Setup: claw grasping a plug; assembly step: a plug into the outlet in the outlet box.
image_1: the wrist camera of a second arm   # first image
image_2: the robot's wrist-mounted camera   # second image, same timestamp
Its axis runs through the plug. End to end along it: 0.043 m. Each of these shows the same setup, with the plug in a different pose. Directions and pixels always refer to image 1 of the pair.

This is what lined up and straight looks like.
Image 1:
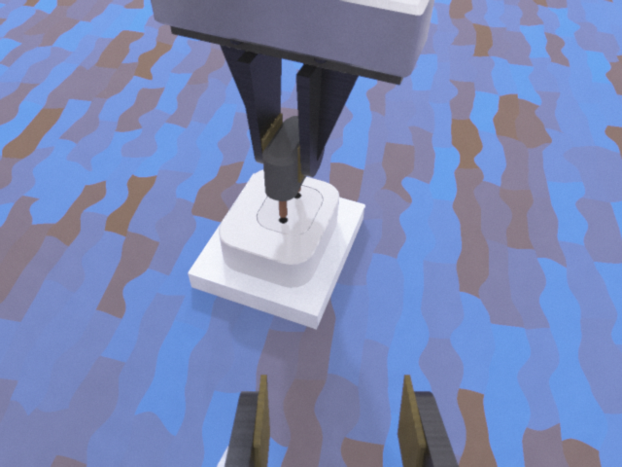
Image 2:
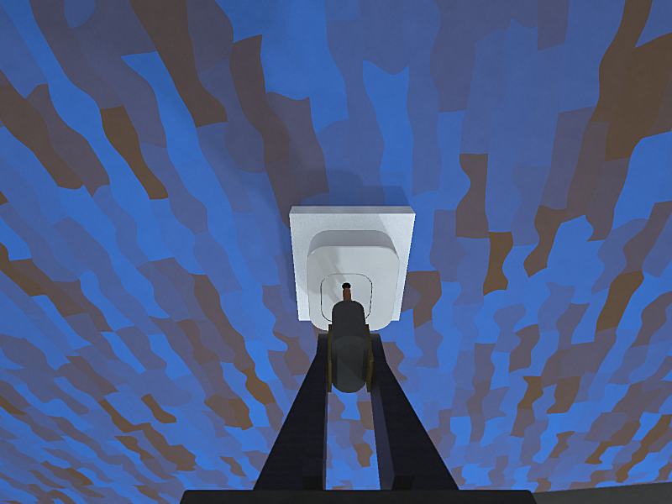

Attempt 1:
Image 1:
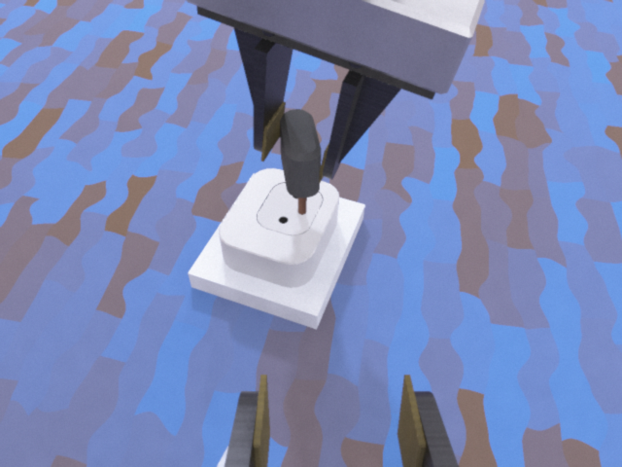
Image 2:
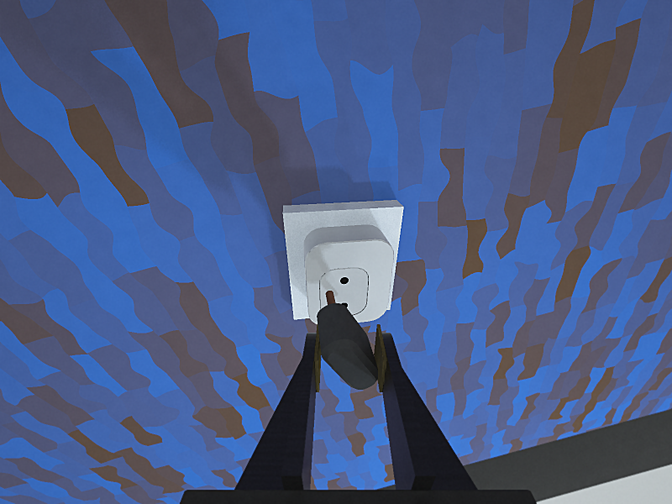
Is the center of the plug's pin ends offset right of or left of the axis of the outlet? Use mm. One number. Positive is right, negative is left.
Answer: +4.8
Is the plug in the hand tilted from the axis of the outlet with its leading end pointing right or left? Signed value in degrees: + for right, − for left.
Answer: 0
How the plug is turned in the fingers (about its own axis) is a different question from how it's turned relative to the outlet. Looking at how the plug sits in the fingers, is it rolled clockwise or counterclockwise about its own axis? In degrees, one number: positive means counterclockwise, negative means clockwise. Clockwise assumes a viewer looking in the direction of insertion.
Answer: +29
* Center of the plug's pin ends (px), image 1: [299, 198]
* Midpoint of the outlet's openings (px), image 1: [290, 207]
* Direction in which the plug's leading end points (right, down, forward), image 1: [-0.02, 0.65, 0.76]

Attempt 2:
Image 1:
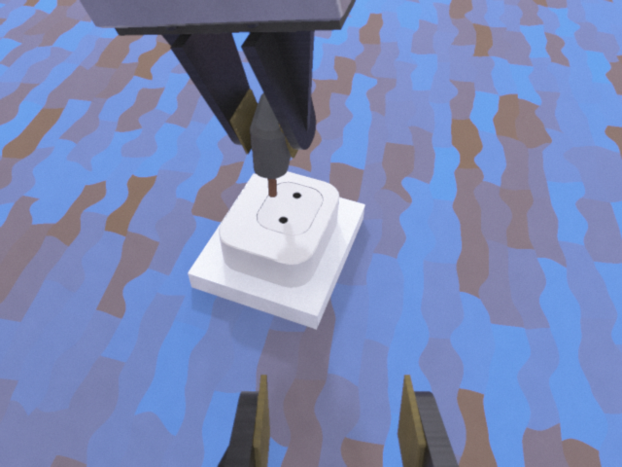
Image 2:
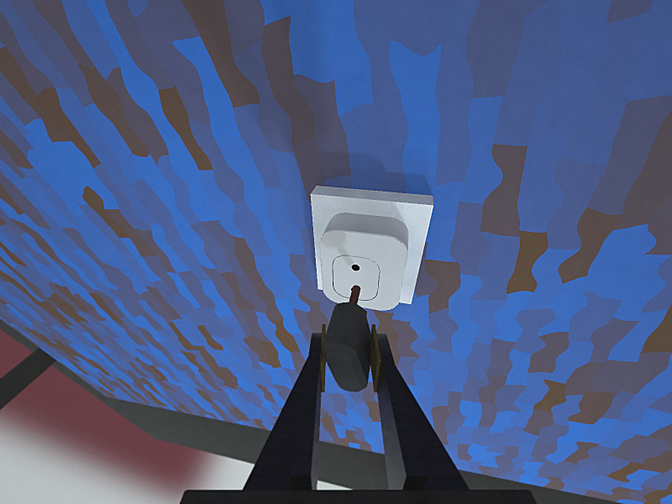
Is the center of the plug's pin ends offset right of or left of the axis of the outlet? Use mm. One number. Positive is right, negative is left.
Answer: -6.9
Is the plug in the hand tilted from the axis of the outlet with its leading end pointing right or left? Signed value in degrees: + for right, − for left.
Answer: 0
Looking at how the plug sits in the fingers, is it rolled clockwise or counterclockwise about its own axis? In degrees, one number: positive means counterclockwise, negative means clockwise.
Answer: +15
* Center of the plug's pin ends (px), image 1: [276, 181]
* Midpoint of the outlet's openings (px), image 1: [290, 207]
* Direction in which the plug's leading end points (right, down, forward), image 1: [-0.02, 0.66, 0.75]
